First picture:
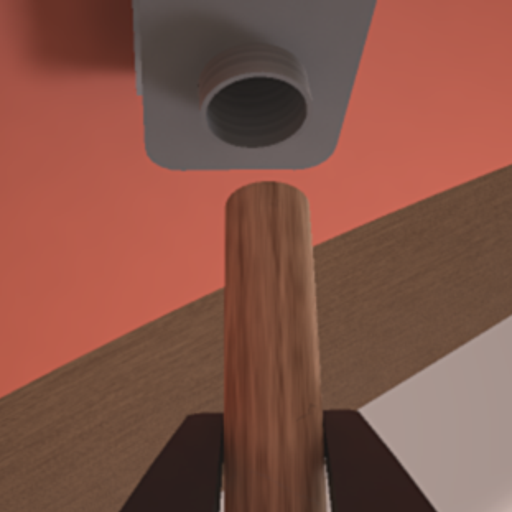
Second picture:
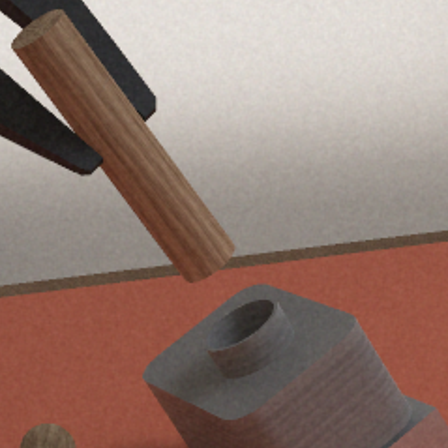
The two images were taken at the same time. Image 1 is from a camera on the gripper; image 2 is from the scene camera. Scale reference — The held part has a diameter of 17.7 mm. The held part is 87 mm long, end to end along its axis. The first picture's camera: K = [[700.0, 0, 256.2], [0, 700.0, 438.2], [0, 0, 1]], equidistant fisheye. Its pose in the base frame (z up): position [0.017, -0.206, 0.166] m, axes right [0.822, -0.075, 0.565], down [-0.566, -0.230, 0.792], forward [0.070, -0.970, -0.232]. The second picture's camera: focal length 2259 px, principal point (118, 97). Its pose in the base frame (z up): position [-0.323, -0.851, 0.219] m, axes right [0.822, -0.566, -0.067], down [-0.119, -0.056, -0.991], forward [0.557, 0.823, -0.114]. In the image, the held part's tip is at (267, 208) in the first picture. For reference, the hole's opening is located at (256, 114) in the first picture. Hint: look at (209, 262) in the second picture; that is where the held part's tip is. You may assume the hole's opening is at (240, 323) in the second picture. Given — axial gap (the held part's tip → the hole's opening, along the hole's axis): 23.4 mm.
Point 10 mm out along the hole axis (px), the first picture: (260, 145)
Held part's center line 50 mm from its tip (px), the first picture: (273, 432)
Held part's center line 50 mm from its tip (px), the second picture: (111, 129)
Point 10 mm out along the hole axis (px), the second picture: (223, 297)
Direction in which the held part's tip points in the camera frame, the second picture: [0.56, 0.77, 0.31]
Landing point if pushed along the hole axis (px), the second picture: (249, 325)
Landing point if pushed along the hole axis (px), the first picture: (257, 130)

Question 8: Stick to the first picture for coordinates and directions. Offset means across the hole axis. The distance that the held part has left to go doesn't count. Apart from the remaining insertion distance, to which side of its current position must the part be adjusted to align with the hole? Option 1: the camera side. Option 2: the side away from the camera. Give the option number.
1
